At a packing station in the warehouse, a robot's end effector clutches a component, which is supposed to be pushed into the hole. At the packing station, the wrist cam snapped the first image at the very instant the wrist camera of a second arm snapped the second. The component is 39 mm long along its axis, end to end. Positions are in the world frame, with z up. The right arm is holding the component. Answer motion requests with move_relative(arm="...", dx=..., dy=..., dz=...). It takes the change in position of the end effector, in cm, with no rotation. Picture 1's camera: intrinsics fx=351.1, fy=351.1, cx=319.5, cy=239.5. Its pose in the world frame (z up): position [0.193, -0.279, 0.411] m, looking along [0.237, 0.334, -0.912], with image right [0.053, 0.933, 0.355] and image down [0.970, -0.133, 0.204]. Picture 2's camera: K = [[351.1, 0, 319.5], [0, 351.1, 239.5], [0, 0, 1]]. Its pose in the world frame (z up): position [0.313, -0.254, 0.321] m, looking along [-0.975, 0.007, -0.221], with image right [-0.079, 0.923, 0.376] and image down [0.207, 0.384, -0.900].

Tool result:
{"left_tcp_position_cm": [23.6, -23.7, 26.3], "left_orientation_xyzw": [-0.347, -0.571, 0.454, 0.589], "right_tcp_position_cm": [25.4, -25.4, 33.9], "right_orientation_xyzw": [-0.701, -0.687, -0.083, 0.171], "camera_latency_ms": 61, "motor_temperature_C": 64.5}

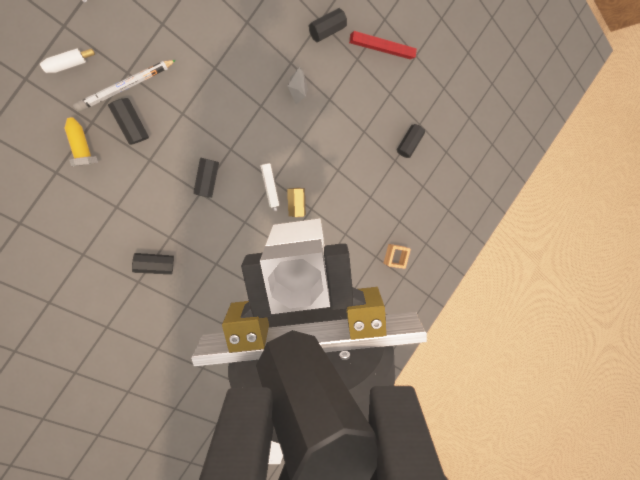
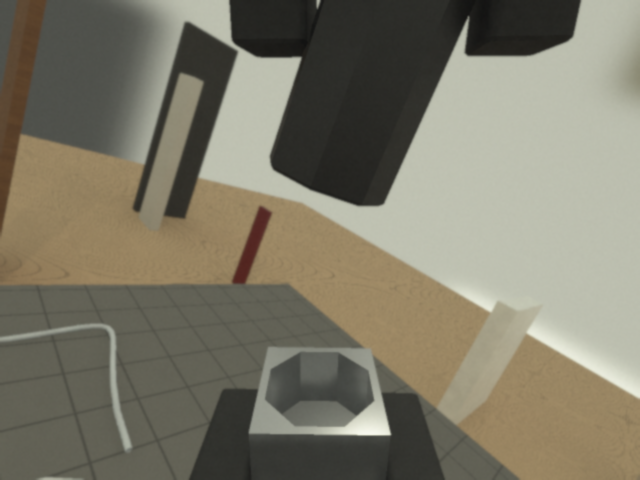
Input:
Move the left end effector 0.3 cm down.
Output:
move_relative(arm="left", dx=0.0, dy=0.0, dz=-0.3)

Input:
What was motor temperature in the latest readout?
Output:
64.5 C
